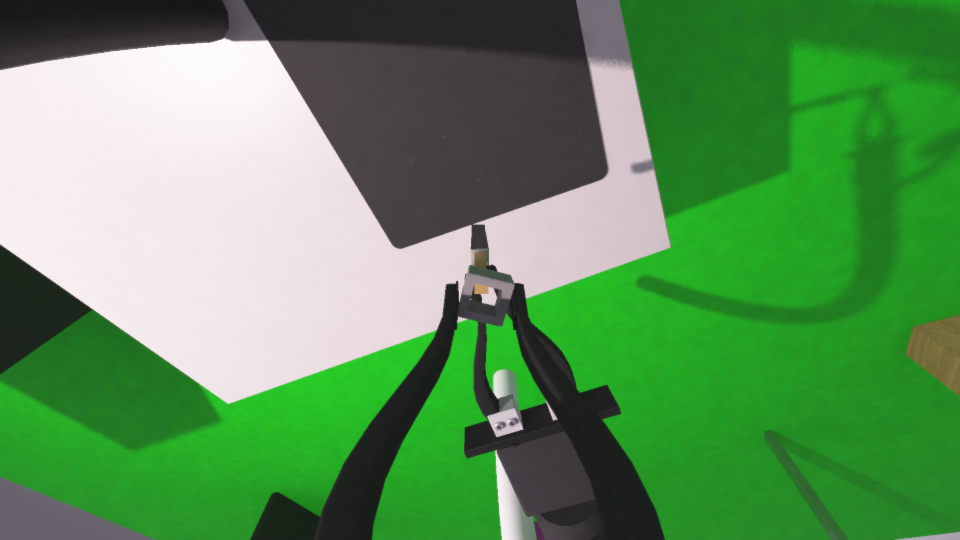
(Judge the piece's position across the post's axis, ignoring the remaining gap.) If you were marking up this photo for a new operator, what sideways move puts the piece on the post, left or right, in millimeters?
Left, 1 mm
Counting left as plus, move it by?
1 mm
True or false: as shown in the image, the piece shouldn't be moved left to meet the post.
False
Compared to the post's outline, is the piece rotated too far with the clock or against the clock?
with
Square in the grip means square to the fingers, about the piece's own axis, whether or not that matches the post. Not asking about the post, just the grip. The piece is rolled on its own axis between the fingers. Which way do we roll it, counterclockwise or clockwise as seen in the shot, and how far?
Counterclockwise, 15°
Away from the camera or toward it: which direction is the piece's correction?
Away from the camera.
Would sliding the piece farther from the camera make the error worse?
No
